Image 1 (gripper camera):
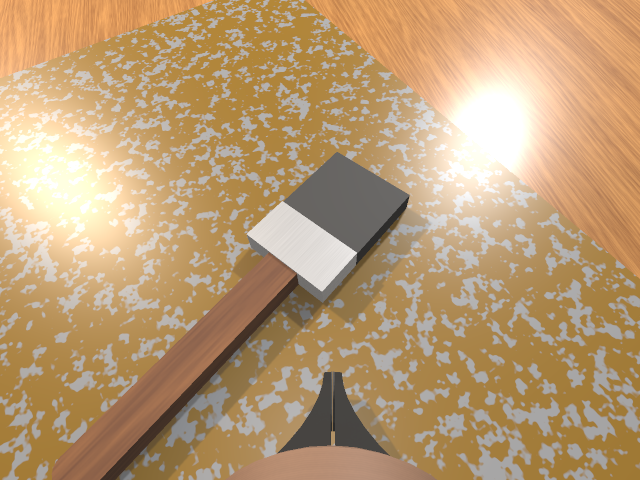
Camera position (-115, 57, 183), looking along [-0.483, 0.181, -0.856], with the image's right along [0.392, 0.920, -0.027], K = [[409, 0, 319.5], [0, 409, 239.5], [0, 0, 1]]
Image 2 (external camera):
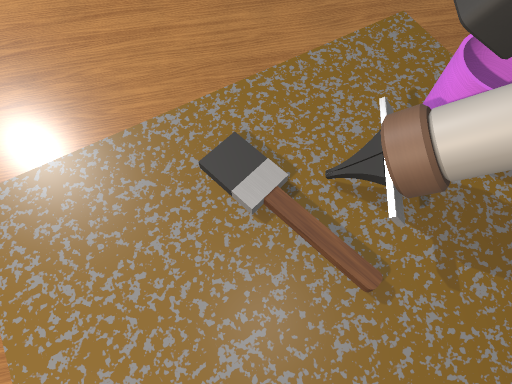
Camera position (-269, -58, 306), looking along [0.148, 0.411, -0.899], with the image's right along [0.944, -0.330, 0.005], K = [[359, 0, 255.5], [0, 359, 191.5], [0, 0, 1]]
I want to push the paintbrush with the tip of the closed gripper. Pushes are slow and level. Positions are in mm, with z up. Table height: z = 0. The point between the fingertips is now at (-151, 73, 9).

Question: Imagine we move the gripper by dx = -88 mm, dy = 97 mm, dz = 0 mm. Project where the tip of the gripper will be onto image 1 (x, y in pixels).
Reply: (426, 156)

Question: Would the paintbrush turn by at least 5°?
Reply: No
